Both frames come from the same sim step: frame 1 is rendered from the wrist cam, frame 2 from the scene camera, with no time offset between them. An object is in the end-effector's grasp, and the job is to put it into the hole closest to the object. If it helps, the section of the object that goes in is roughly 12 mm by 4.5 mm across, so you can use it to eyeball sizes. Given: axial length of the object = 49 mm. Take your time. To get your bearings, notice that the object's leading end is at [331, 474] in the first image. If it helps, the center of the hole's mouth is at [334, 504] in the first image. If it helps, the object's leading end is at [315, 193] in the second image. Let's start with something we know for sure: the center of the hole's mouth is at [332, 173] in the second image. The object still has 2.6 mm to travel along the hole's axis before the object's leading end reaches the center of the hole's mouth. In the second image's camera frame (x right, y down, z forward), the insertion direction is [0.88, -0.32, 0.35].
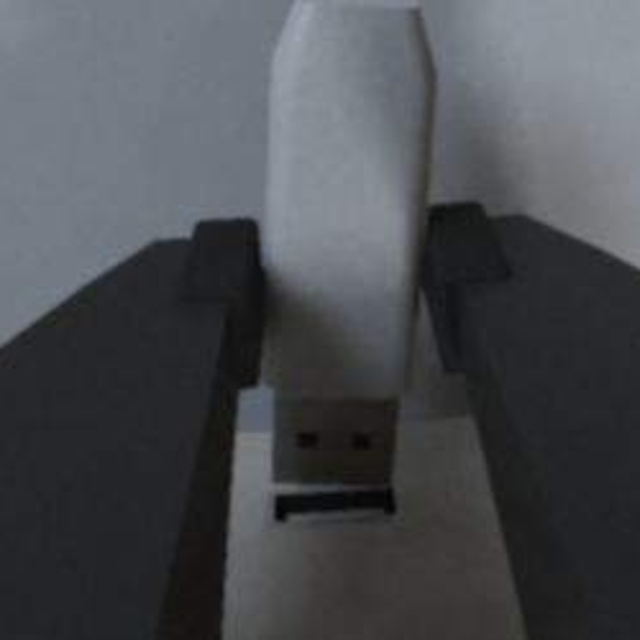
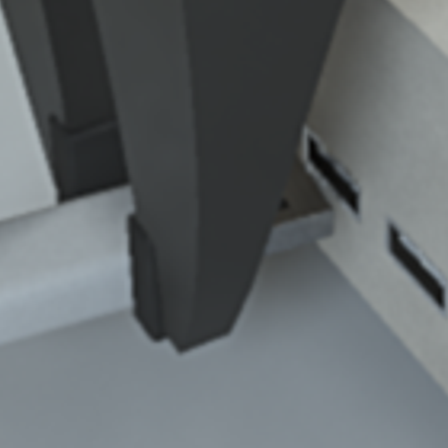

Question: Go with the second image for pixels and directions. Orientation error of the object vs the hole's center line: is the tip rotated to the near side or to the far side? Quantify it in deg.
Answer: 5° to the near side

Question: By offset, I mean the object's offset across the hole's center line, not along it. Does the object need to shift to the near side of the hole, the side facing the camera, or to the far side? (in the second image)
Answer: near

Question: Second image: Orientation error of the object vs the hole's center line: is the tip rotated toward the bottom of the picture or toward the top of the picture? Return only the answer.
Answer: down

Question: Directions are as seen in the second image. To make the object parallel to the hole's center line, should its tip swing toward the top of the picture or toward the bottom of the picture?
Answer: up

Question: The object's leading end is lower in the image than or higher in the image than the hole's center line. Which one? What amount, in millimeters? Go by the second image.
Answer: 1.5 mm lower

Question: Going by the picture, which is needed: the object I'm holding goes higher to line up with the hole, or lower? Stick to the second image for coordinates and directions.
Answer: higher
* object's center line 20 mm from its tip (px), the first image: [340, 303]
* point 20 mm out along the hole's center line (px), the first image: [319, 337]
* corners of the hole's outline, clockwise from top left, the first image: [274, 494], [393, 486], [397, 514], [273, 522]
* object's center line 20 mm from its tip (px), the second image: [163, 236]
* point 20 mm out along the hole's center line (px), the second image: [189, 227]
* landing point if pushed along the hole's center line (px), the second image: [333, 186]
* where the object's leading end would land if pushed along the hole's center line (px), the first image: [333, 493]

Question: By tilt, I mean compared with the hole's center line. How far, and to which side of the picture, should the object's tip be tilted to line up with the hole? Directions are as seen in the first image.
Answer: 7° to the right
